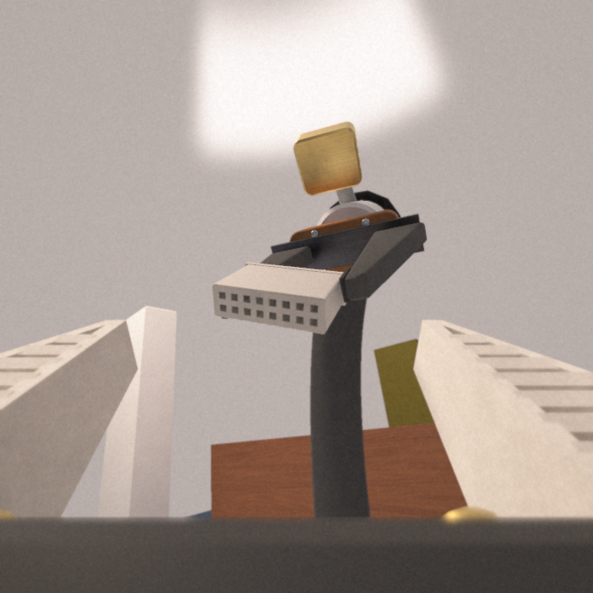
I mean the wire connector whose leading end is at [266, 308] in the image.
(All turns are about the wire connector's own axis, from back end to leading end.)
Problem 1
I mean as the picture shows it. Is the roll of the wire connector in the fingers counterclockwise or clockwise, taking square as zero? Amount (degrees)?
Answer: clockwise, 16°
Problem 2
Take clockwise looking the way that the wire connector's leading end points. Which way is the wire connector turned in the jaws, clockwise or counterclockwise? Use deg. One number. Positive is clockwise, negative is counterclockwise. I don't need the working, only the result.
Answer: -16
